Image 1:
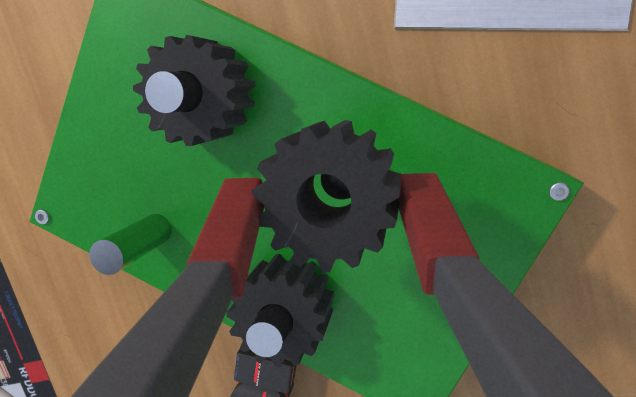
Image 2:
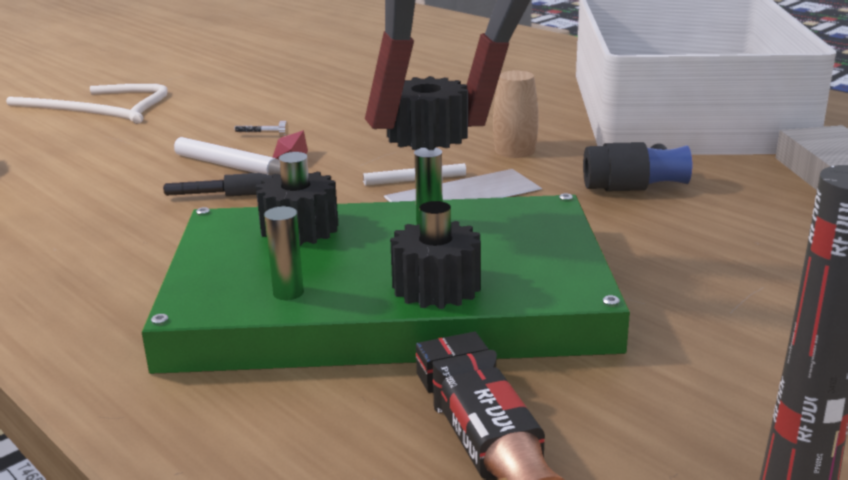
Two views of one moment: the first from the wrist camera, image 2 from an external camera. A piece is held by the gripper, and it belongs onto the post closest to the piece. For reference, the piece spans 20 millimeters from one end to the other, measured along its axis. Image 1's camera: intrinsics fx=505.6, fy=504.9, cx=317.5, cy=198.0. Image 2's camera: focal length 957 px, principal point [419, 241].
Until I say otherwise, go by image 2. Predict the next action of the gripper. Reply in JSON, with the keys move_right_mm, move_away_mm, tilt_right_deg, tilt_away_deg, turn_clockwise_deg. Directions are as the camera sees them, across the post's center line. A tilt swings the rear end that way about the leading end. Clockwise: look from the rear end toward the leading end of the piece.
{"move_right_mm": 0.1, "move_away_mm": 0.1, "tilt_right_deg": 0, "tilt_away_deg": 0, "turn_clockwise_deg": 0}

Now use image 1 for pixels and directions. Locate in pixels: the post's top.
[341, 179]

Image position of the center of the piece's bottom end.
[336, 184]

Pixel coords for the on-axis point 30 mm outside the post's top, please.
[321, 204]

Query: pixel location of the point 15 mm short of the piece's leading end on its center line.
[327, 196]

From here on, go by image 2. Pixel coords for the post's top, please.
[428, 152]

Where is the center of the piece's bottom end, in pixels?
[427, 136]

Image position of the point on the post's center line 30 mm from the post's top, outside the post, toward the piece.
[426, 80]

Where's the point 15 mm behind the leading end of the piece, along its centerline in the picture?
[426, 100]

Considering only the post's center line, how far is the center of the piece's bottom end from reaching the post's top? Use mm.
6.9 mm

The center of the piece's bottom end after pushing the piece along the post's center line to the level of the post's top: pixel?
[427, 152]

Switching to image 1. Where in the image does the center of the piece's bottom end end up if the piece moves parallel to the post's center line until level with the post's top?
[340, 179]
